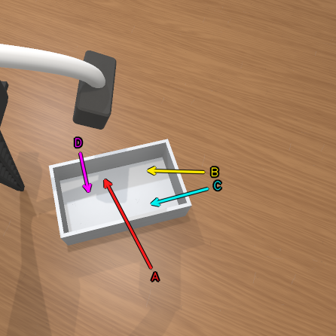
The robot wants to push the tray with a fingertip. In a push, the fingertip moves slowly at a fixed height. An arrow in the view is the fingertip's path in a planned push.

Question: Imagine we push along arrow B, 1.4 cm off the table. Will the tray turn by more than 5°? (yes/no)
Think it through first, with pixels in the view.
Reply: The push goes from (203, 172) to (148, 170).
In the view, it goes mostly left.
The center of mass is at (118, 193).
The push's line passes above the center of mass.
Pushing left, above the center of mass, turns it counterclockwise.
Answer: yes
